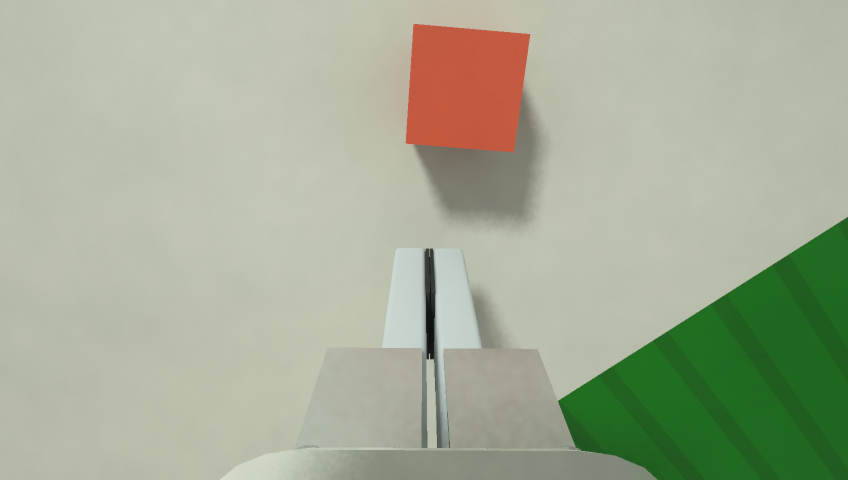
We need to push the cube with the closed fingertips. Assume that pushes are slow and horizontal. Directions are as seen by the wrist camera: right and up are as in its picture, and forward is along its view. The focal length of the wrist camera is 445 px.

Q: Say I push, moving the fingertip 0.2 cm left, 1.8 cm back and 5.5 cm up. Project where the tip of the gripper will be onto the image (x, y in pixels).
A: [423, 102]

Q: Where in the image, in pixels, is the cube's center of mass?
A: [461, 91]

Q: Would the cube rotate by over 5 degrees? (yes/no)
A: yes
